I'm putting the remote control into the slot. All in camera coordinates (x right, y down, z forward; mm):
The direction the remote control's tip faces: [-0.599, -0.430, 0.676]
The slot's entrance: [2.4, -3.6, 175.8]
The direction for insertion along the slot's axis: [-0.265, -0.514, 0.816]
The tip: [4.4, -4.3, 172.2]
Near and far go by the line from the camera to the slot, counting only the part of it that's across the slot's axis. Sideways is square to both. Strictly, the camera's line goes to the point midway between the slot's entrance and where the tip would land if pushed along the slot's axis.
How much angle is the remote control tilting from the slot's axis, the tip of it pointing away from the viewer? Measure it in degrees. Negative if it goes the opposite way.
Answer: -10

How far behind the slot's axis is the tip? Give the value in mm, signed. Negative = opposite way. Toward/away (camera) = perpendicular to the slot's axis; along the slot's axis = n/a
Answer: -2

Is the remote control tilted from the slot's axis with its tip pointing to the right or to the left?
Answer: left

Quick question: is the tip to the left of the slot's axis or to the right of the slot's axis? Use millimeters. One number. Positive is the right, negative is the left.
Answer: 2
